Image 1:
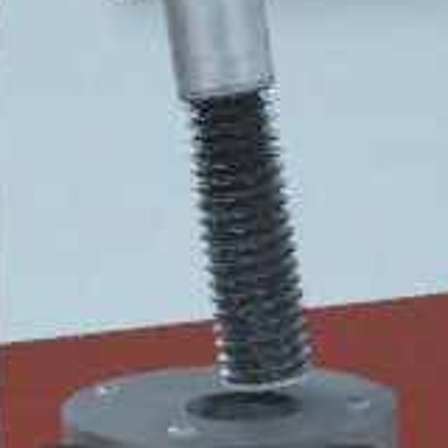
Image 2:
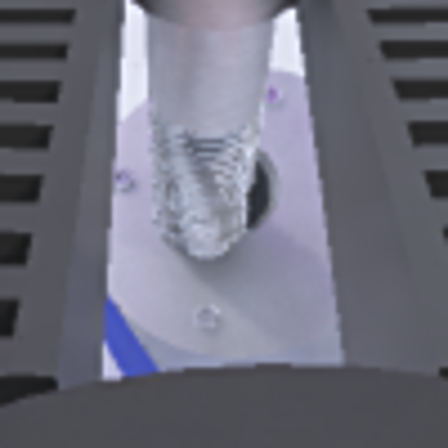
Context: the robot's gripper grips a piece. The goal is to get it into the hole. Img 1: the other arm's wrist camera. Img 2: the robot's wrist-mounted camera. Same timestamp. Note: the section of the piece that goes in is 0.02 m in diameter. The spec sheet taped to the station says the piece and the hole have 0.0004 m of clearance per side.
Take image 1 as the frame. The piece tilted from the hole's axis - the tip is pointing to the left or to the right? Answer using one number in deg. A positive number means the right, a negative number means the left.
7

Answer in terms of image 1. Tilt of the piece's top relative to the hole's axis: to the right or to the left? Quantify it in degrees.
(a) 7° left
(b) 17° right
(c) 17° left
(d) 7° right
a

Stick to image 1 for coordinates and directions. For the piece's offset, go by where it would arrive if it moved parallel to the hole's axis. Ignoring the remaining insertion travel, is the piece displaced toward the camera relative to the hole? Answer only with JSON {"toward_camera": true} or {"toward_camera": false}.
{"toward_camera": false}

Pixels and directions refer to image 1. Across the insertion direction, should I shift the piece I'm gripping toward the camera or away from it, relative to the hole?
I should shift it toward the camera.

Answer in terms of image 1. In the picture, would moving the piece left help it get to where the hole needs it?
Yes

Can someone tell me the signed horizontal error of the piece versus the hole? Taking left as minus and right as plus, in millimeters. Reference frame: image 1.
+5.1 mm

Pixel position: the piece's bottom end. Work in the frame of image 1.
(268, 380)

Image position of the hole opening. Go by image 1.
(244, 405)

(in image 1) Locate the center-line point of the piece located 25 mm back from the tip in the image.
(251, 262)

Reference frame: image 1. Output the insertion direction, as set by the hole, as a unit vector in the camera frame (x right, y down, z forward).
[0.04, 0.95, 0.30]

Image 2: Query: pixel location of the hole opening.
(223, 188)

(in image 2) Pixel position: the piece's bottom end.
(200, 217)

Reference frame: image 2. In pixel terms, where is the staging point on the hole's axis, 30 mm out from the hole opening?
(210, 128)

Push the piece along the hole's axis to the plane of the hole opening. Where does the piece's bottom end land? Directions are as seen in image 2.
(202, 223)

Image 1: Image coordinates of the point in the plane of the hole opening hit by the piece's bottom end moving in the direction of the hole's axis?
(268, 395)
